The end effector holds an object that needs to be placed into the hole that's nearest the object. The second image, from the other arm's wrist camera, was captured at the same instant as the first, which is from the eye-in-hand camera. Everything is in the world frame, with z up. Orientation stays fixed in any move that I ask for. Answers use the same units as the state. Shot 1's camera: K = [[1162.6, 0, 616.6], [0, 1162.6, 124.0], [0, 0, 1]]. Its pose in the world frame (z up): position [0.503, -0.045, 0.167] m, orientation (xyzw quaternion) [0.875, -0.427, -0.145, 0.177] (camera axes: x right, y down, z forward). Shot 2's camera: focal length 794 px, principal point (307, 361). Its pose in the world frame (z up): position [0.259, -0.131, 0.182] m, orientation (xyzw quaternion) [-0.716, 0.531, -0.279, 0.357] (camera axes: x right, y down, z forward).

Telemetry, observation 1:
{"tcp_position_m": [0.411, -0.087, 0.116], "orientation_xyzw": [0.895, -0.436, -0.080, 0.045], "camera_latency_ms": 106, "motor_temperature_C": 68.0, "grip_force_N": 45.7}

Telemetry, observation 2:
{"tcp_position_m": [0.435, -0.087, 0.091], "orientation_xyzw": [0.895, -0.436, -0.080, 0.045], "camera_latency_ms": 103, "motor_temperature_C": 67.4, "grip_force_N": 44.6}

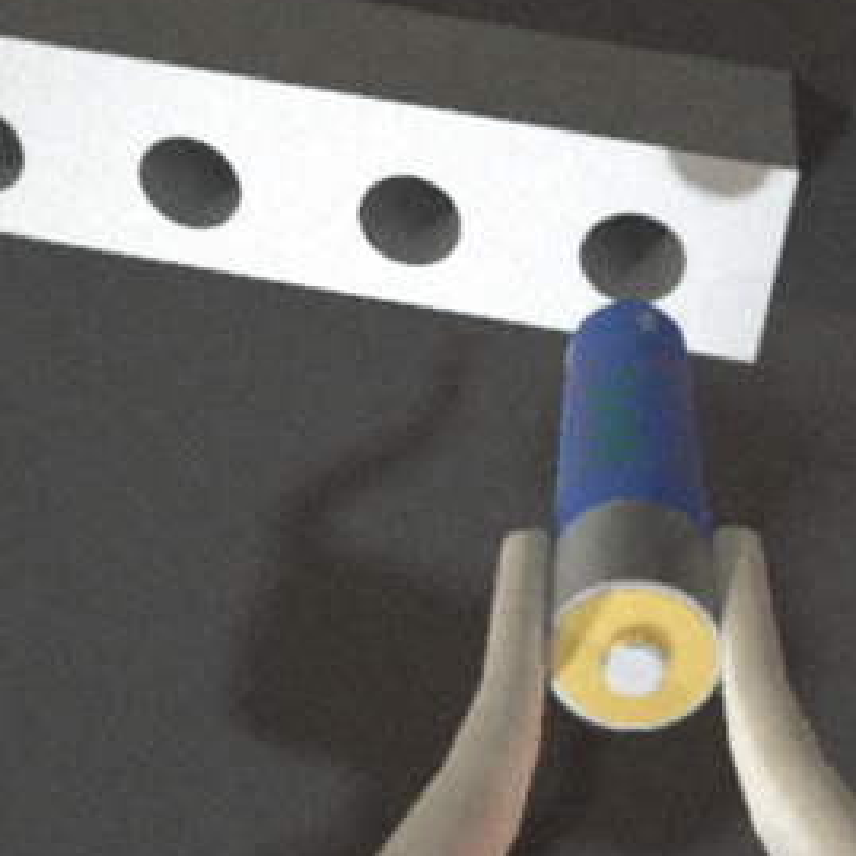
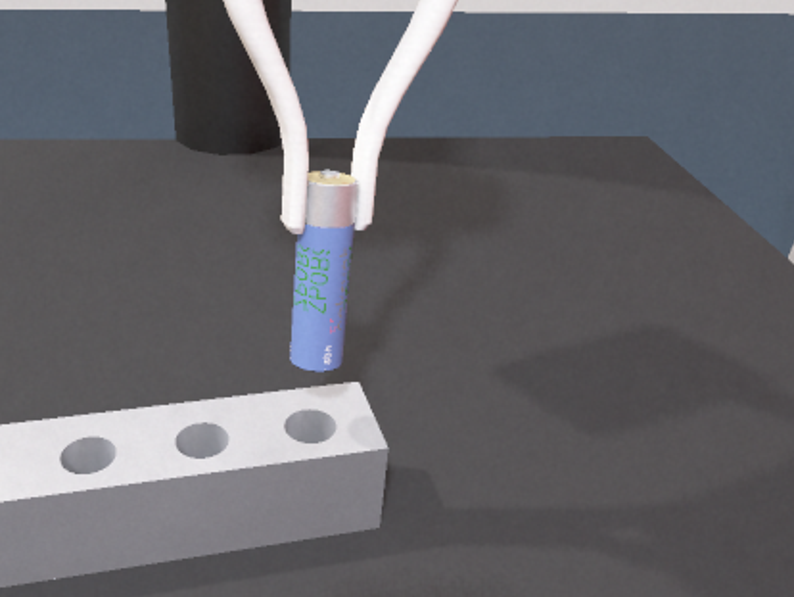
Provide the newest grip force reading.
44.6 N

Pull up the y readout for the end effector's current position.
-0.087 m

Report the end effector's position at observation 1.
[0.411, -0.087, 0.116]
